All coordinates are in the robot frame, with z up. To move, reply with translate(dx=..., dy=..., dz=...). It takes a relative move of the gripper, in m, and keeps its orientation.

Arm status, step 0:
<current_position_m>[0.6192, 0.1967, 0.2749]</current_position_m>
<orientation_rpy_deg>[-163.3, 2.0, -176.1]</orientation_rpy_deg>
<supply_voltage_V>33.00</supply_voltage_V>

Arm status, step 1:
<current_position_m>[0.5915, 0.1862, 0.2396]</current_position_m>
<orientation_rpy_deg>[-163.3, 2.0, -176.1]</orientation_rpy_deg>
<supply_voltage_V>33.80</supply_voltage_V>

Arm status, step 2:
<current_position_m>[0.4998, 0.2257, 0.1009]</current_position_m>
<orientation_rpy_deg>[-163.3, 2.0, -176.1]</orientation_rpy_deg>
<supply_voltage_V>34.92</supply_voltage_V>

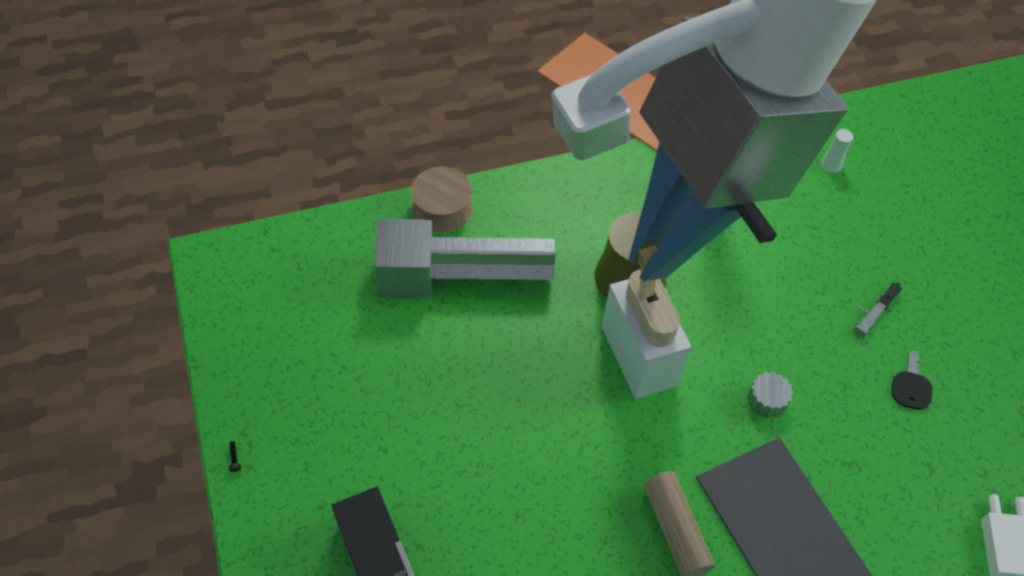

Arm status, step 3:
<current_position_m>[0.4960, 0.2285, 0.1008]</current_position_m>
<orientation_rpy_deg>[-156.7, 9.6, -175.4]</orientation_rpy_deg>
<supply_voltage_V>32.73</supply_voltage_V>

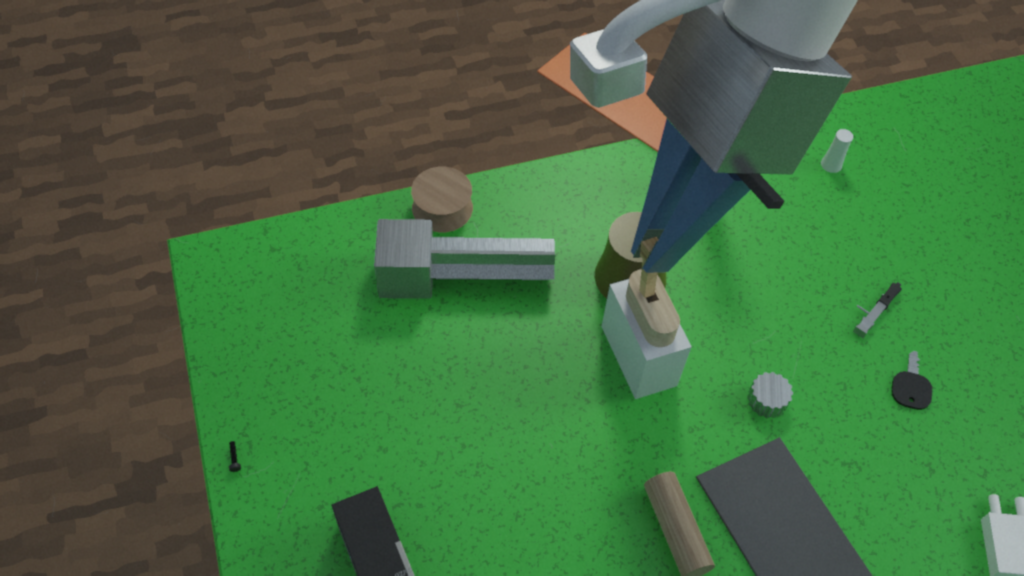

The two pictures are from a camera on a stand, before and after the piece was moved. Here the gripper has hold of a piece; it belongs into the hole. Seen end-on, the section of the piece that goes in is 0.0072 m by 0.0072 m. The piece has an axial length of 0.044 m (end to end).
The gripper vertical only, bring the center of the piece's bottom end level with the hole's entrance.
translate(dx=0.0000, dy=0.0000, dz=-0.0008)
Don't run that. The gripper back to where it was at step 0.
translate(dx=0.1232, dy=-0.0318, dz=0.1741)
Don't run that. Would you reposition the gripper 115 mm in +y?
translate(dx=0.0000, dy=0.1150, dz=0.0000)
